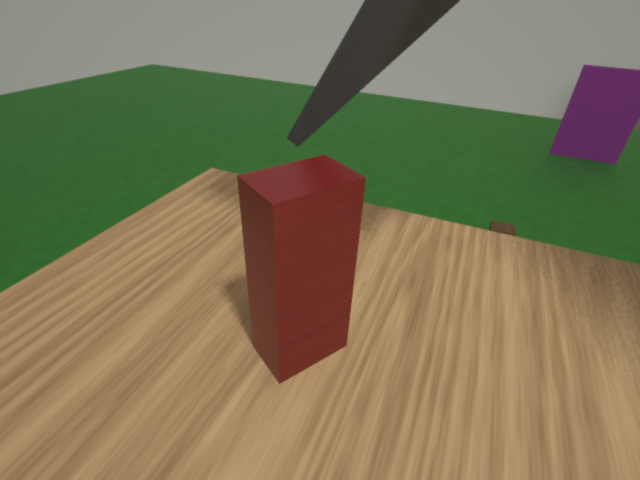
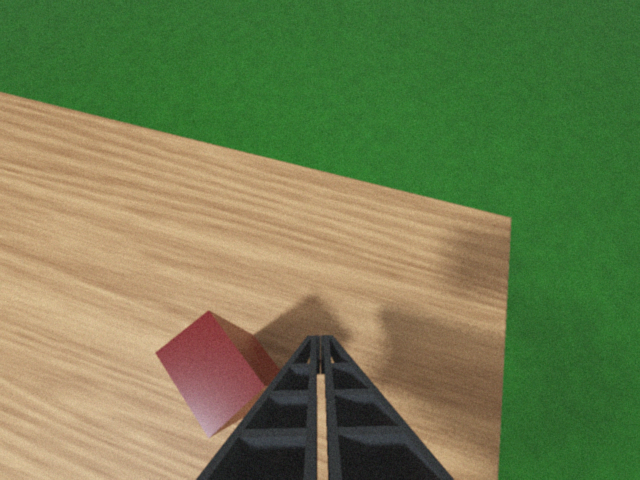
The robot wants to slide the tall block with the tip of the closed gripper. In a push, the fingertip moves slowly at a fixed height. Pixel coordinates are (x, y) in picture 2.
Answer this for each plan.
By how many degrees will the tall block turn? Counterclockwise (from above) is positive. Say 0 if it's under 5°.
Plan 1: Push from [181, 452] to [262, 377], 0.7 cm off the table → 39
